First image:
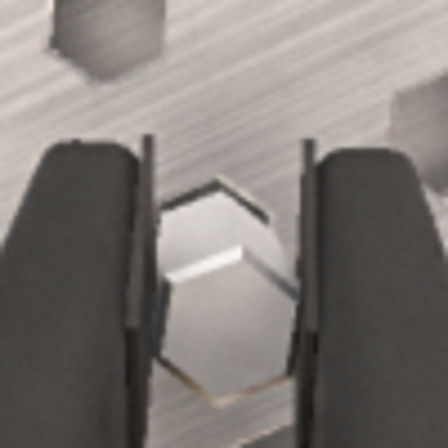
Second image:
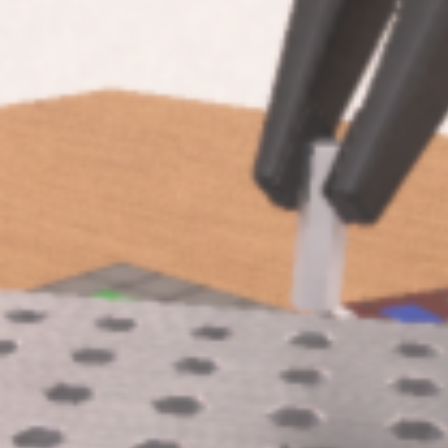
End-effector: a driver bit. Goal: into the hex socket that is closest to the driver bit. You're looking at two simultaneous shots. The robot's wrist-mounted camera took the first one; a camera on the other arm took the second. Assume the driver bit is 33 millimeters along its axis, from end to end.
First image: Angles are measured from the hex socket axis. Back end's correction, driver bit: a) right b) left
b

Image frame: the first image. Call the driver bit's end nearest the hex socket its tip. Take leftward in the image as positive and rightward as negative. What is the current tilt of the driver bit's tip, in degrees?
2°

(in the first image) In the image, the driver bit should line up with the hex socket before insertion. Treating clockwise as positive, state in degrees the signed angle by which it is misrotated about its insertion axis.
+4°

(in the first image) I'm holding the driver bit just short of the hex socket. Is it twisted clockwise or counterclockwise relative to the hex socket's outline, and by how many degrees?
Clockwise, 4 degrees.

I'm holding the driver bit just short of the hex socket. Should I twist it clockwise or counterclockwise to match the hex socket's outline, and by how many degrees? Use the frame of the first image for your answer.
Counterclockwise, 4 degrees.
